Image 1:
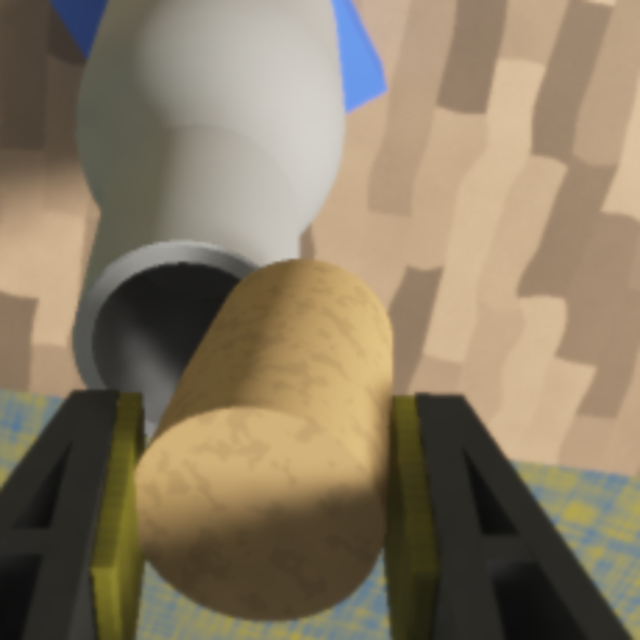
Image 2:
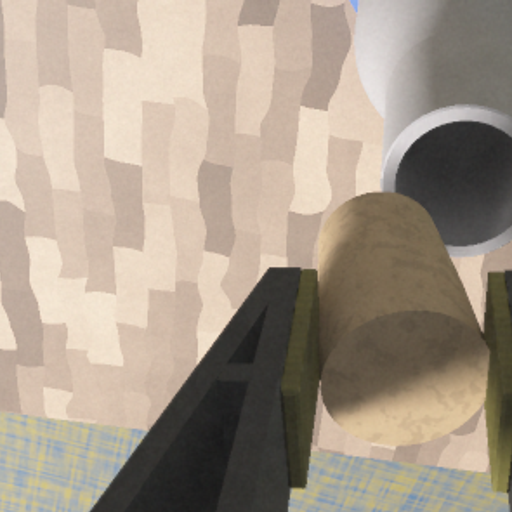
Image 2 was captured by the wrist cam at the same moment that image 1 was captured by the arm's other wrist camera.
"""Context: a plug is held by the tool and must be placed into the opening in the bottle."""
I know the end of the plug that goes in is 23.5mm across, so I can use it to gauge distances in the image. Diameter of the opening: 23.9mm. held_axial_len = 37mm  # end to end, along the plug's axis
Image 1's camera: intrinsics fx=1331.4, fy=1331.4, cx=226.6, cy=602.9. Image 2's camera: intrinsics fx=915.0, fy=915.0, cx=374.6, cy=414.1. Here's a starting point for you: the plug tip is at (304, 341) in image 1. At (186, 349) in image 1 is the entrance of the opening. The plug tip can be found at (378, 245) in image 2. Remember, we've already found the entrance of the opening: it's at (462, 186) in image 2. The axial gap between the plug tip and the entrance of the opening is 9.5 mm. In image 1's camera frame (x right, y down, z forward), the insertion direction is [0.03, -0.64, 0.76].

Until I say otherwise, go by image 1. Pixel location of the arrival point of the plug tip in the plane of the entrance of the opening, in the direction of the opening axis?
(303, 303)
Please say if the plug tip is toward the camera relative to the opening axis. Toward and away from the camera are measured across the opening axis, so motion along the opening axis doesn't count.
Yes
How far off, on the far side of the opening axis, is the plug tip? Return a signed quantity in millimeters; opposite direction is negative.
-7.1
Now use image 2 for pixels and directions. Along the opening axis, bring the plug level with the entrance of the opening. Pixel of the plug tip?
(379, 219)
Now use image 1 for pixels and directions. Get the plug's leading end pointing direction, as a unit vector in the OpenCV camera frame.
[0.17, -0.61, 0.77]
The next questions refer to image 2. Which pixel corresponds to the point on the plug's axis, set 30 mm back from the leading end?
(400, 351)
